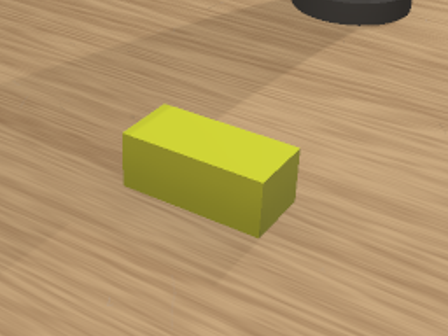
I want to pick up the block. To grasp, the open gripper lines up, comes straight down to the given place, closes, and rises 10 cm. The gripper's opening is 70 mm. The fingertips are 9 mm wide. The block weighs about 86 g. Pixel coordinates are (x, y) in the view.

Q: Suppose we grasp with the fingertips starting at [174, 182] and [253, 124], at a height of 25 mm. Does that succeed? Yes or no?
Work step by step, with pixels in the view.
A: Way in: clear.
The fingers overlap it by 6 mm from their tips.
Width at the pads: 37 mm
Once gripped, the pads press on it head-on.
Weight: about 86 g
Center of mass: [209, 167], 3 mm horizontally from the middle of where it's gripped
The pads can hold that.
Answer: Yes
